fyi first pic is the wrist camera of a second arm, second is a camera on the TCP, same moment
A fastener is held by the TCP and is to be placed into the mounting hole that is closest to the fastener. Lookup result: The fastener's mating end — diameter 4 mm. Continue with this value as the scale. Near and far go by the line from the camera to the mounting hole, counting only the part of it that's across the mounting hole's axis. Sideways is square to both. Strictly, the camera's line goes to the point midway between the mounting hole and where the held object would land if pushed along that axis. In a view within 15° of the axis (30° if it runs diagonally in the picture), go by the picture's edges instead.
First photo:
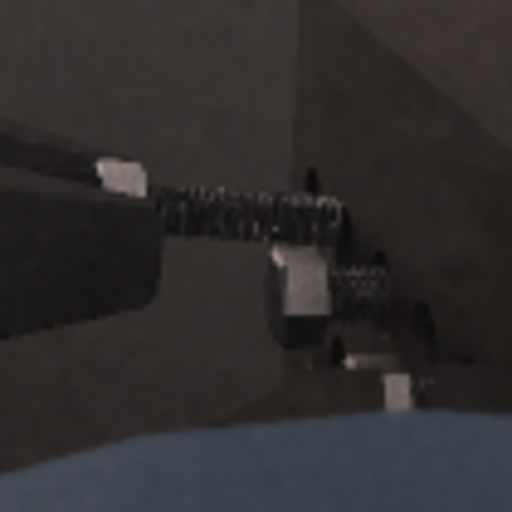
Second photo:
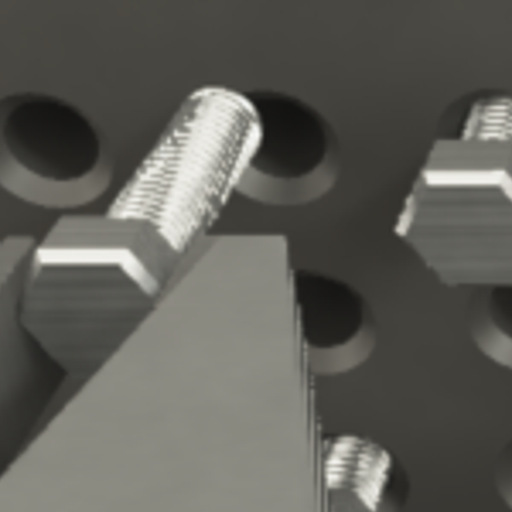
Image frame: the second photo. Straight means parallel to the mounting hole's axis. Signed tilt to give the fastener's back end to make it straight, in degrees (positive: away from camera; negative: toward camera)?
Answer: +3.8°

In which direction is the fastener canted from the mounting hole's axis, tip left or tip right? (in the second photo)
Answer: right
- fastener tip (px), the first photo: (335, 221)
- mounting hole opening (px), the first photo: (344, 249)
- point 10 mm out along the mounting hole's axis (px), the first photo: (214, 252)
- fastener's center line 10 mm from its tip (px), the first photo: (207, 213)
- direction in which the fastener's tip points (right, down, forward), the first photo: [0.95, 0.04, 0.30]
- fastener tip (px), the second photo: (221, 124)
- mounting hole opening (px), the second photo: (273, 148)
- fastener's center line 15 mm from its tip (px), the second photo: (121, 279)
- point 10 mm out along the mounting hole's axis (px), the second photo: (217, 263)
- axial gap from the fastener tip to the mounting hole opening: 0.3 mm
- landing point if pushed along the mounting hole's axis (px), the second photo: (223, 121)
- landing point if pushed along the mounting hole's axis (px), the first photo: (338, 221)

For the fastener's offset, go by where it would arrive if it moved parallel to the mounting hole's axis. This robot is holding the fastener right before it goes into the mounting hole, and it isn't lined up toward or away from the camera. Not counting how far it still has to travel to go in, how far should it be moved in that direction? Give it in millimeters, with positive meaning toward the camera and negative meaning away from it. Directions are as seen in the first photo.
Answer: +1.6 mm

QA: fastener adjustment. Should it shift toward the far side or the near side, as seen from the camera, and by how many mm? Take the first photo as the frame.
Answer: Near side, 1.6 mm

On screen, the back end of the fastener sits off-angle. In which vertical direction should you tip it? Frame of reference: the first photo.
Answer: Down

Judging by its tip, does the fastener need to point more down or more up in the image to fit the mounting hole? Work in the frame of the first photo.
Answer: up
